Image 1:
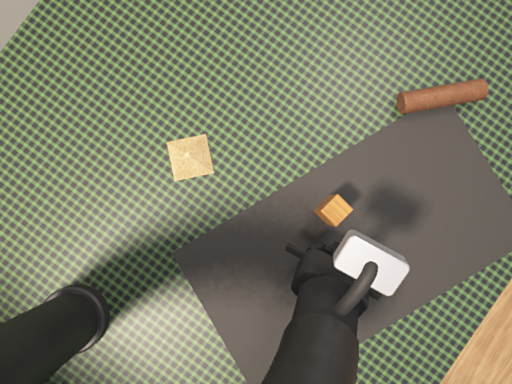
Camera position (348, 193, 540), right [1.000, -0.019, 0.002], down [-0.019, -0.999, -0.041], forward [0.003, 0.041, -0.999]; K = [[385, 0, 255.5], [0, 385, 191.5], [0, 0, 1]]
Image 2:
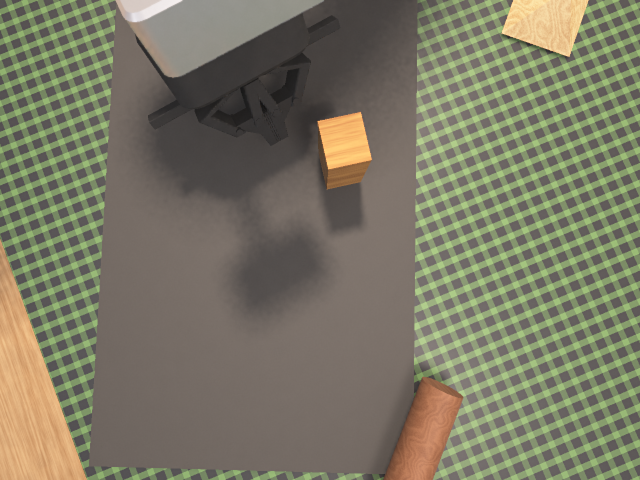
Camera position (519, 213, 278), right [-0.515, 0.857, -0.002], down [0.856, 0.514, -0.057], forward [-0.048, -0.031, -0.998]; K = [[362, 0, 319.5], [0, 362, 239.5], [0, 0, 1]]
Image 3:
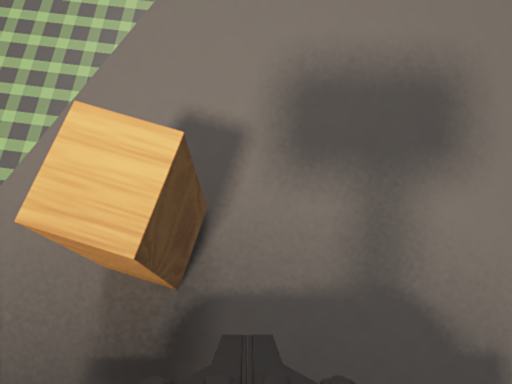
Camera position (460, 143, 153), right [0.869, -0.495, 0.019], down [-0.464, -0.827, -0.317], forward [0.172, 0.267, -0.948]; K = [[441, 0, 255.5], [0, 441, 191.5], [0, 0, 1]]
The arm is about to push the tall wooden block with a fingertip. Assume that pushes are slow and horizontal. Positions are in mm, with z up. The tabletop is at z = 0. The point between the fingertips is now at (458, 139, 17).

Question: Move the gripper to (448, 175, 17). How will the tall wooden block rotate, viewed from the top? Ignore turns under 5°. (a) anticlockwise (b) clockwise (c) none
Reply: b

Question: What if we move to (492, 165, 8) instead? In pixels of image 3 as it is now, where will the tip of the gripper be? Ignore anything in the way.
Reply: (298, 230)

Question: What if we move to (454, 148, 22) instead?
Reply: (219, 335)

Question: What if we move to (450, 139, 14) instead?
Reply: (222, 369)
